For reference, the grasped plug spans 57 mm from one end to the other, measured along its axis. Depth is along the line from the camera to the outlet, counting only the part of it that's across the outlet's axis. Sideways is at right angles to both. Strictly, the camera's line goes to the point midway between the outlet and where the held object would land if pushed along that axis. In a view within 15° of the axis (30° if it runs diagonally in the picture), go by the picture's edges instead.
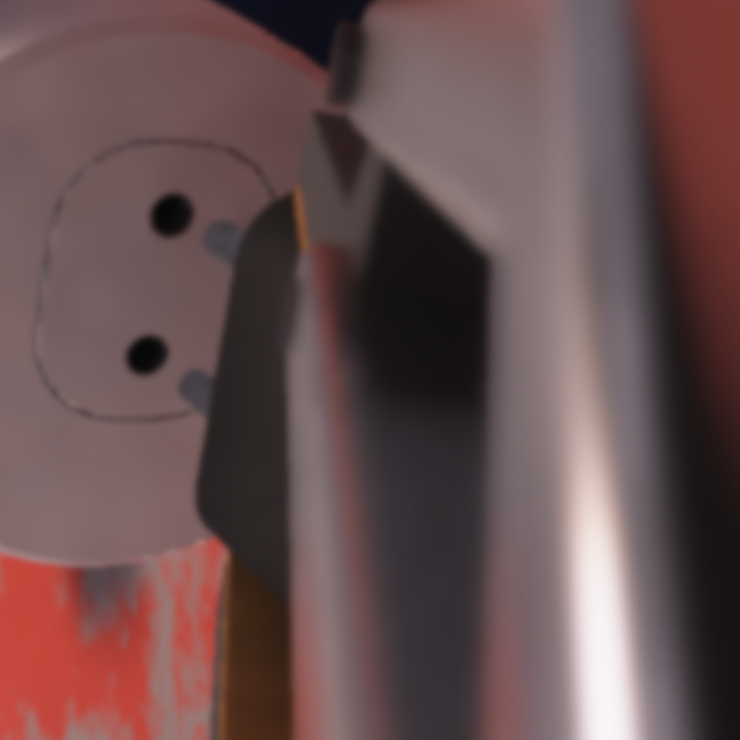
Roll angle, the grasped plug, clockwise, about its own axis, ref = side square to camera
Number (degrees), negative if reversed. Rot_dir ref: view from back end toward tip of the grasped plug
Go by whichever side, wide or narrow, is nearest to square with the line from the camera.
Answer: -31
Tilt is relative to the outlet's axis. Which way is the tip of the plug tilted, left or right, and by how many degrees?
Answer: Left, 8 degrees
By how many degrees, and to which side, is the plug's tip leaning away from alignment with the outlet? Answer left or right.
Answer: 8 degrees, left
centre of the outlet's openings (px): (159, 286)
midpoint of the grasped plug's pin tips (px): (203, 311)
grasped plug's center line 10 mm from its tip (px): (245, 341)
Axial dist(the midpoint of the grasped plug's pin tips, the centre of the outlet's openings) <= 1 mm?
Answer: no
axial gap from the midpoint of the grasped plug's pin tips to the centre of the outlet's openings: 9.4 mm
